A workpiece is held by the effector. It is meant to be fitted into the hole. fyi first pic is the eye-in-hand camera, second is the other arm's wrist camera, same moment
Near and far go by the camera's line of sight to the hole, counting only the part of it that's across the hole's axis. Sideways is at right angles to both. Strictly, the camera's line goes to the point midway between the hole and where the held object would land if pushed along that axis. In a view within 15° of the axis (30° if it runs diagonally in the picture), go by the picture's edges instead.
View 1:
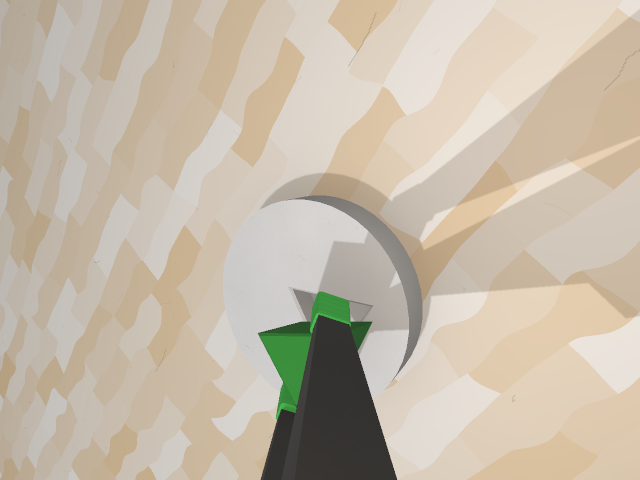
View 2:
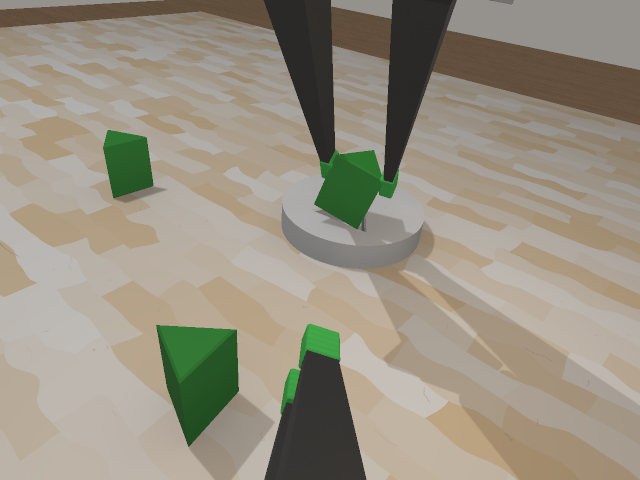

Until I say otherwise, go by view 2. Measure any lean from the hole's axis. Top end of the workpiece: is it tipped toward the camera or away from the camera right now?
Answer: toward
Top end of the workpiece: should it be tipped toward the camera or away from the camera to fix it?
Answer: away
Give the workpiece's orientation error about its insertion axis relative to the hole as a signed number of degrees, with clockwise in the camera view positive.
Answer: -11°
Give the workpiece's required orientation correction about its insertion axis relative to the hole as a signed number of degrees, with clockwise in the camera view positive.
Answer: 11°
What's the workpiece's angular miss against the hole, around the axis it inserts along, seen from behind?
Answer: 11 degrees counterclockwise
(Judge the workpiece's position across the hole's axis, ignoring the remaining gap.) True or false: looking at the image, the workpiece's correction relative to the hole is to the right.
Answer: True
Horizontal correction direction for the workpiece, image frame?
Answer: right
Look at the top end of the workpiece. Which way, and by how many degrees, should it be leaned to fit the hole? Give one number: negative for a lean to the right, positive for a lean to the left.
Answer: +16°
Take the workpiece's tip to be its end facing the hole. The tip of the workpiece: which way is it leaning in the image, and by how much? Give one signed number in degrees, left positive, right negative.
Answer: 16°
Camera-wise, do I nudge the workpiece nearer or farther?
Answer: farther
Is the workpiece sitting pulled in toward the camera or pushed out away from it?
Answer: Pulled in toward the camera, 8.1 mm.
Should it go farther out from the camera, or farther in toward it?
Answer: Farther out from the camera, 8.1 mm.
